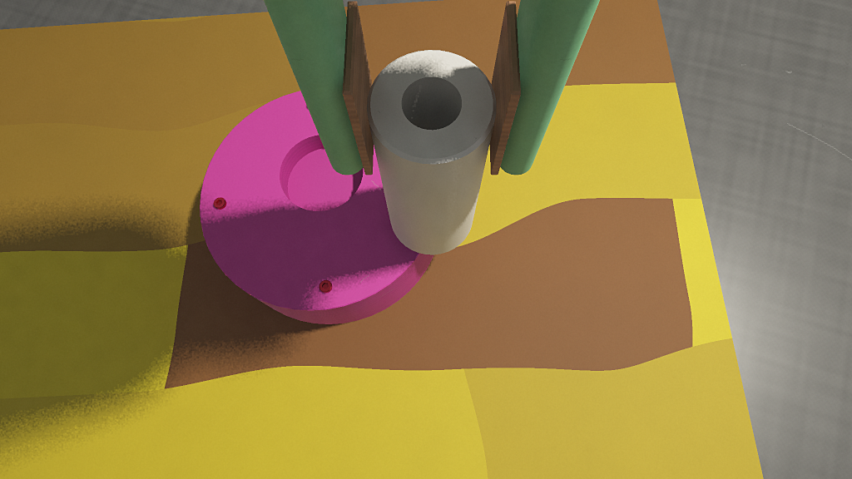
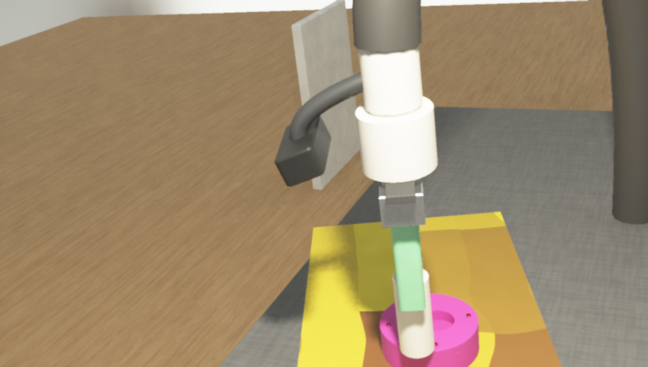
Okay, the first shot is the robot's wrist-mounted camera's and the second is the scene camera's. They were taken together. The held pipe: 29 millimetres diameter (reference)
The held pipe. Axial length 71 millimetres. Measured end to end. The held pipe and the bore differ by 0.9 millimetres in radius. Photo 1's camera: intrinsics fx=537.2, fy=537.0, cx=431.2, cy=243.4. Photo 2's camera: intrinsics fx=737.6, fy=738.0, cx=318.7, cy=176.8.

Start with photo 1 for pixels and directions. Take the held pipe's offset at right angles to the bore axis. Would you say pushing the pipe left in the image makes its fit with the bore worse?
No
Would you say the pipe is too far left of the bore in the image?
No
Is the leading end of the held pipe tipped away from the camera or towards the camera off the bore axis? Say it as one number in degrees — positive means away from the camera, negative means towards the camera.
+1
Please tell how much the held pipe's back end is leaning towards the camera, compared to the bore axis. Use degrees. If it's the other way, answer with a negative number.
+1
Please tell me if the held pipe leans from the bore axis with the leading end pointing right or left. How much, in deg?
2° left
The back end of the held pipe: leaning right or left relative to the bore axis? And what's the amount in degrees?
2° right
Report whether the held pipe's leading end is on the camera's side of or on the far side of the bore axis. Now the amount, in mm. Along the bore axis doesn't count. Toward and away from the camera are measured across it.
30.5 mm to the camera's side
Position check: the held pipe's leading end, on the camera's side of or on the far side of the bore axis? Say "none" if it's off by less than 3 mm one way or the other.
Camera's side
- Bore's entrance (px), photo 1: [321, 172]
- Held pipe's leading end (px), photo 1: [431, 214]
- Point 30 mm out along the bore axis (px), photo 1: [299, 130]
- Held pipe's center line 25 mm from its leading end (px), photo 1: [431, 186]
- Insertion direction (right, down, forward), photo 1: [0.04, 0.31, 0.95]
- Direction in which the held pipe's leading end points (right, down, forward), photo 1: [0.00, 0.30, 0.96]
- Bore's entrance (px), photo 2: [437, 320]
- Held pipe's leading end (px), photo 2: [417, 346]
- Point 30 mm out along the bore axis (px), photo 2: [435, 291]
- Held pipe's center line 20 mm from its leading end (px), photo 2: [415, 327]
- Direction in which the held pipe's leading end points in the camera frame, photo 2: [0.14, 0.89, 0.43]
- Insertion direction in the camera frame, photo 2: [0.12, 0.91, 0.40]
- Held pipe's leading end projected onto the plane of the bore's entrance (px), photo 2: [417, 349]
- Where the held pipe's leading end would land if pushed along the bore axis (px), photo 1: [431, 217]
